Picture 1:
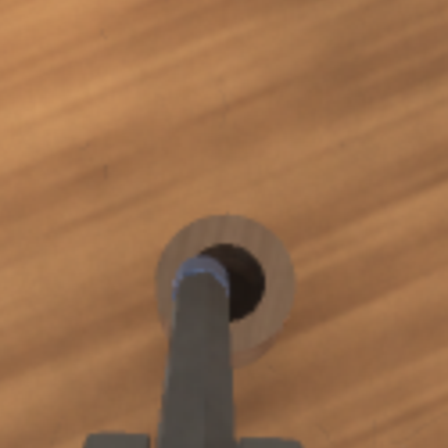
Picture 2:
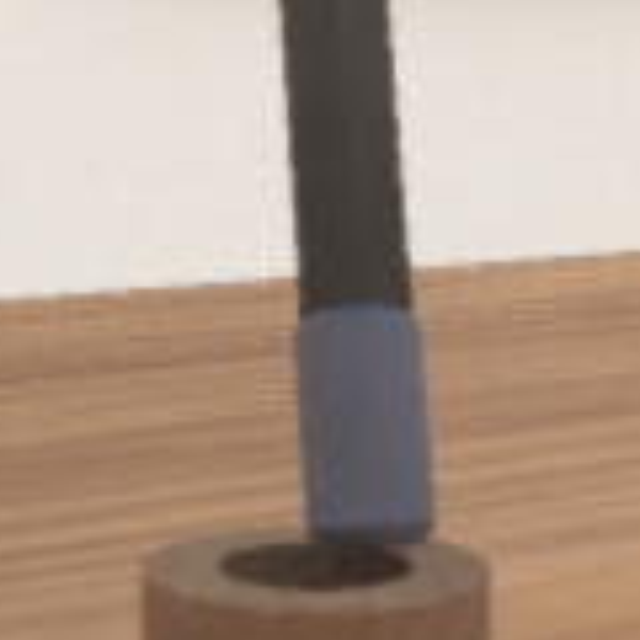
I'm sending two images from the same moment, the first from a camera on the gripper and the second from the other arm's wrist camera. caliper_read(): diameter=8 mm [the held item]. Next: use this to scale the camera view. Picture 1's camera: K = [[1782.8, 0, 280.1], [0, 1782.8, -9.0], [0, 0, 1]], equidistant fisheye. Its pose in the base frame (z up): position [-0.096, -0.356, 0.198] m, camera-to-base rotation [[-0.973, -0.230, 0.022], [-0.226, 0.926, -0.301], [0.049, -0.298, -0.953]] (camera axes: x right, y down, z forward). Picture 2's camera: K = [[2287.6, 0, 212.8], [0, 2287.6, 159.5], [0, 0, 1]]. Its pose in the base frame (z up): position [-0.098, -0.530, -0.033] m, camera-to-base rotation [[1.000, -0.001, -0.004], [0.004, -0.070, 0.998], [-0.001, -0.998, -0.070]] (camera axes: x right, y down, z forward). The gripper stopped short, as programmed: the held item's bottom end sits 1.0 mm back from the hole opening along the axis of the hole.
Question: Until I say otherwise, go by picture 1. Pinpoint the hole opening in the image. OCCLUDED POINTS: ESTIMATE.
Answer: (225, 283)
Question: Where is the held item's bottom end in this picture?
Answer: (201, 281)
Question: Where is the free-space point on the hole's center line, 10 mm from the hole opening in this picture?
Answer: (226, 273)
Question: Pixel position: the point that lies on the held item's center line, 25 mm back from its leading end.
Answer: (200, 310)
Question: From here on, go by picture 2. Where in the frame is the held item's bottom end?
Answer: (372, 545)
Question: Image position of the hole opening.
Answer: (315, 565)
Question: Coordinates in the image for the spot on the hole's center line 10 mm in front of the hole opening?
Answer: (315, 402)
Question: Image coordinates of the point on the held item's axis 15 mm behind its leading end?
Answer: (354, 302)
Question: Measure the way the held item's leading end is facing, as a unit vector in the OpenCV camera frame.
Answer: [0.06, 0.97, -0.22]
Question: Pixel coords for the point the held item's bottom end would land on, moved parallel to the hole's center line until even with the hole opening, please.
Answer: (372, 562)
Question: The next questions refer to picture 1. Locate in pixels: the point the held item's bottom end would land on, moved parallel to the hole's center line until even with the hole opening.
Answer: (201, 282)
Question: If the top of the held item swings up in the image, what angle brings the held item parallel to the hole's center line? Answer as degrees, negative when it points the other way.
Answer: 17
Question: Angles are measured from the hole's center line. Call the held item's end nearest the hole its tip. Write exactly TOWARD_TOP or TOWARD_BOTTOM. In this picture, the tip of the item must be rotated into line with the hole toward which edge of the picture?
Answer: TOWARD_BOTTOM
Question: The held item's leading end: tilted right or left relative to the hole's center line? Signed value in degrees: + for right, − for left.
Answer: 1
